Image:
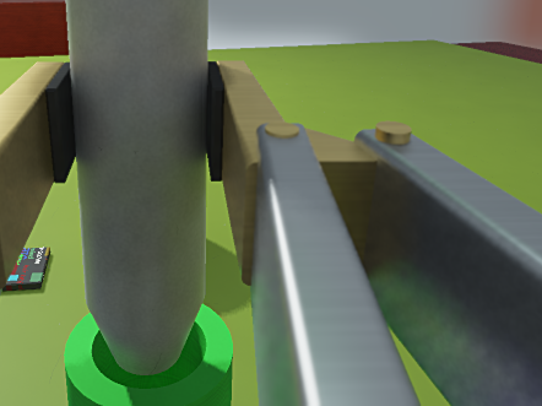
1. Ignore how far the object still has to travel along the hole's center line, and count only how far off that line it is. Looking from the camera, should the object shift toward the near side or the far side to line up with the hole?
Far side

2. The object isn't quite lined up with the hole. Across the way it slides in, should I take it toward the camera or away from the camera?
away
